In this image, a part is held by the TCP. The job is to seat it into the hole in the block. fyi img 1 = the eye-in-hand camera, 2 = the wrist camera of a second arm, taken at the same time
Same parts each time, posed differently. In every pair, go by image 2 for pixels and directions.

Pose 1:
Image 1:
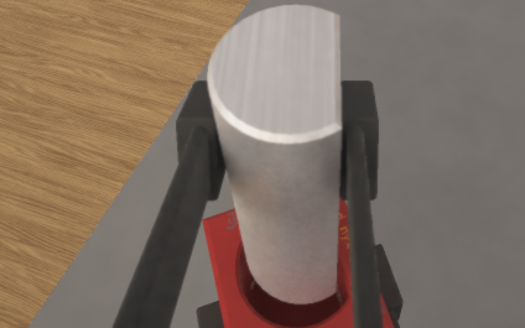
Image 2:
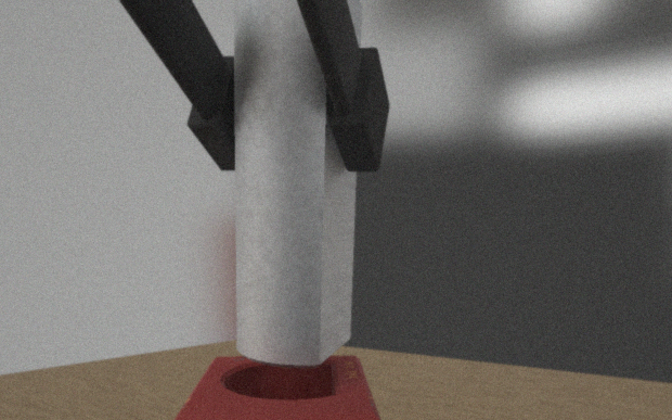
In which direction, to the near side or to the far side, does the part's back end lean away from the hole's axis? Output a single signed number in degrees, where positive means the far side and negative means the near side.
-1.3
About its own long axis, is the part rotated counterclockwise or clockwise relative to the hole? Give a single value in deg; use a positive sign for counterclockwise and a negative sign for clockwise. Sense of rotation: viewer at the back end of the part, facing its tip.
-19.4
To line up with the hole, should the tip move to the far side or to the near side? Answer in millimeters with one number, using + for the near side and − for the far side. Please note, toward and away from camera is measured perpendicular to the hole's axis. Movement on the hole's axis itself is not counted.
1.4
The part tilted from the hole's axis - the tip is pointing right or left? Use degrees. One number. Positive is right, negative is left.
-1.4
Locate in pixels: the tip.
(301, 350)

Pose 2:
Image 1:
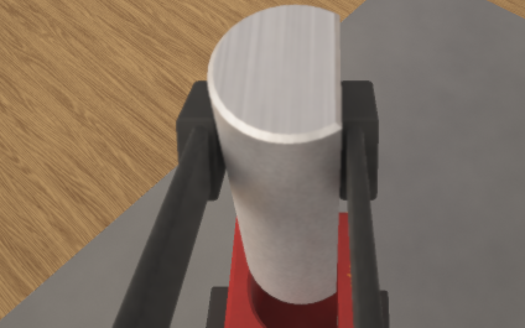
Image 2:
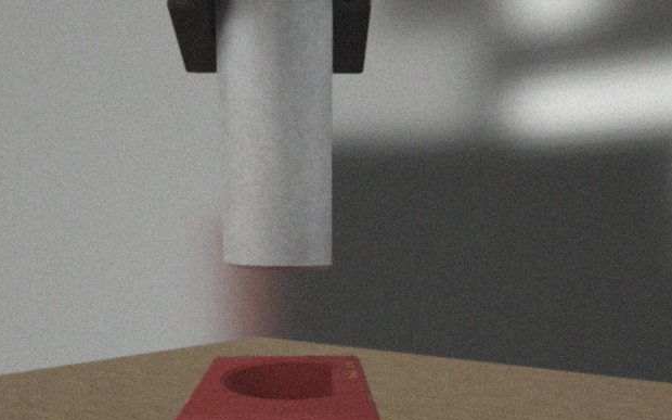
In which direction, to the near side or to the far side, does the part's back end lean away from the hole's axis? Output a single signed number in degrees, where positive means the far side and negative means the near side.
0.0
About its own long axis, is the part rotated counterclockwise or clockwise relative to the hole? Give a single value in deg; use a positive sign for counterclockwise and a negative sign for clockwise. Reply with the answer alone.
0.0
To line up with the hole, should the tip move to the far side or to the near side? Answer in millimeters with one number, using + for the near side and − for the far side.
0.0
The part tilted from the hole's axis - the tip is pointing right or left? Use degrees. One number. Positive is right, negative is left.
0.0
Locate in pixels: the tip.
(291, 264)

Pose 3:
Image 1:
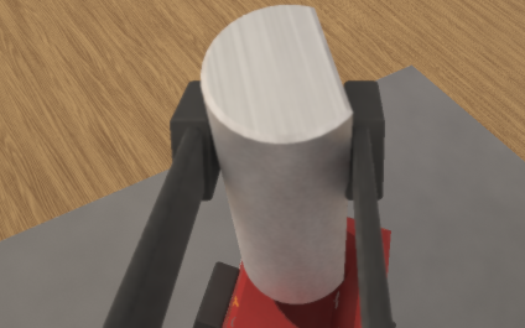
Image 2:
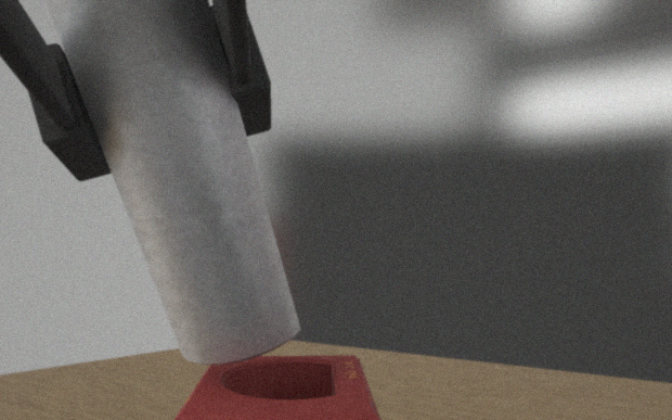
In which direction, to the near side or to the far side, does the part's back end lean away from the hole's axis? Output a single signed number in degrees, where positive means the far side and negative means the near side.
-11.7
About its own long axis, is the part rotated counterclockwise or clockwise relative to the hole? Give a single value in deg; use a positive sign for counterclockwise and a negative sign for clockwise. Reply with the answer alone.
26.7
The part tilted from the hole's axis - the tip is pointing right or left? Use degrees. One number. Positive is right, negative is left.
14.5
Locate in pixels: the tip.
(245, 333)

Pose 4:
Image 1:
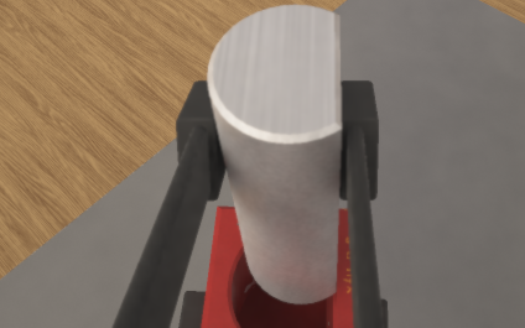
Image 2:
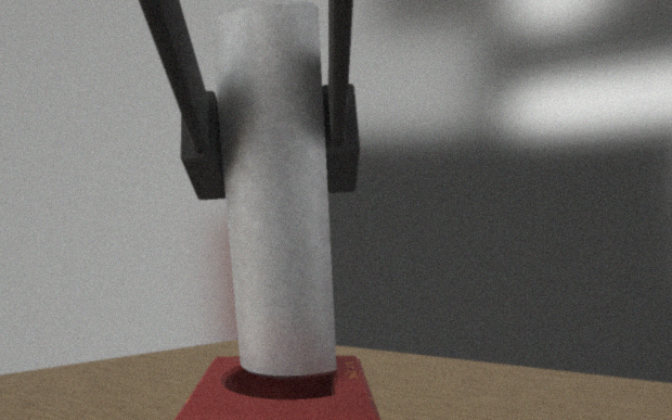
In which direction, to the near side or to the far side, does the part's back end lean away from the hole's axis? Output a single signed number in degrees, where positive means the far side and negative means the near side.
-0.8
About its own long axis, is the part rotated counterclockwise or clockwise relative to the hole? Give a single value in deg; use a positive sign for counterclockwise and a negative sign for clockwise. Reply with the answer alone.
0.0
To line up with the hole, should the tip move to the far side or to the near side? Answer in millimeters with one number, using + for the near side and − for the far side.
10.7
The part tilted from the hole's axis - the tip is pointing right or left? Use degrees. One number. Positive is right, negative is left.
3.1
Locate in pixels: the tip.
(300, 361)
